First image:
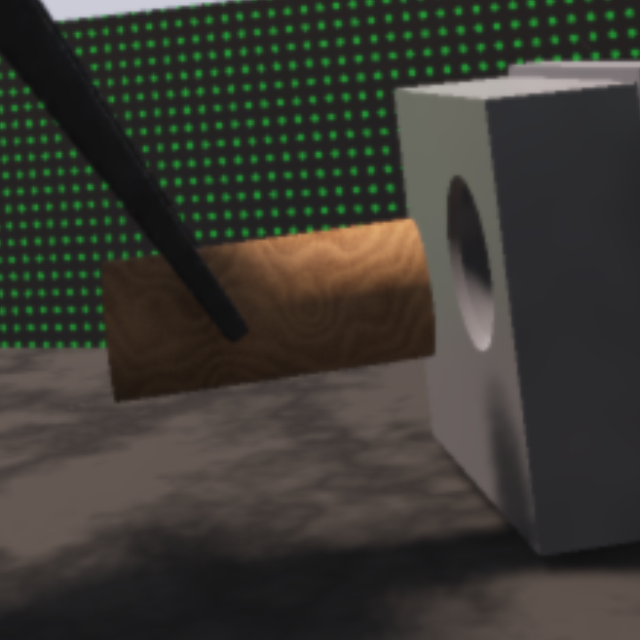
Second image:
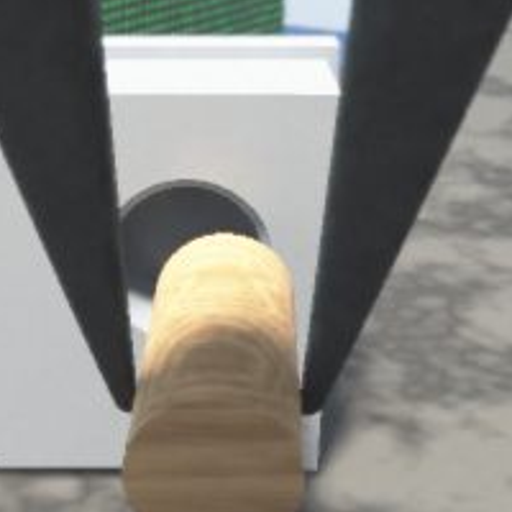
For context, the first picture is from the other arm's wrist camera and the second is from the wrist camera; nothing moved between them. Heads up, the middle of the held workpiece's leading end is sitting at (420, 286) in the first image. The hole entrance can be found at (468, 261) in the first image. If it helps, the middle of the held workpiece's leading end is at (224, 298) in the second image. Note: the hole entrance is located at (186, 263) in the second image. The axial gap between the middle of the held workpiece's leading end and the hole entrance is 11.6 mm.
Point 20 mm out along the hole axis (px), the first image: (370, 273)
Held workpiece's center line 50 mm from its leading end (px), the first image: (161, 323)
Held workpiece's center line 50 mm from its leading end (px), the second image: (215, 441)
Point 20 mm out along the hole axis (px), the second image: (184, 304)
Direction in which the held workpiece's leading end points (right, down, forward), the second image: [0.07, -0.47, 0.88]
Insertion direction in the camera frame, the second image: [0.03, -0.45, 0.89]
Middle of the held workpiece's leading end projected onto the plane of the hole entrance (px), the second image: (224, 274)
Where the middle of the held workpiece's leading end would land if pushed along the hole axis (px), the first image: (479, 279)
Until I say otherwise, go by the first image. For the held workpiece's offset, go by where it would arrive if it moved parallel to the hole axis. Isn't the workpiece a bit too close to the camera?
Yes
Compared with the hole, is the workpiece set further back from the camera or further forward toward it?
Further forward
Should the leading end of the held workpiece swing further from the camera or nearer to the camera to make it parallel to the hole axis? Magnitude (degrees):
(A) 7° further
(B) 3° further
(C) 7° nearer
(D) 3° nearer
B
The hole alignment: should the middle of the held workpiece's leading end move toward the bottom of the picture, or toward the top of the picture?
Up
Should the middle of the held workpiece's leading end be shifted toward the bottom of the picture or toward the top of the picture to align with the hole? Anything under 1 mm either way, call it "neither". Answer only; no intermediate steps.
Up
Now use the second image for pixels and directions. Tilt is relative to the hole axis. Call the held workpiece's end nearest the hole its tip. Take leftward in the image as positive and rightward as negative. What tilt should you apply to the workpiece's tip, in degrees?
2°
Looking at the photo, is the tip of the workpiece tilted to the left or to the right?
To the right.
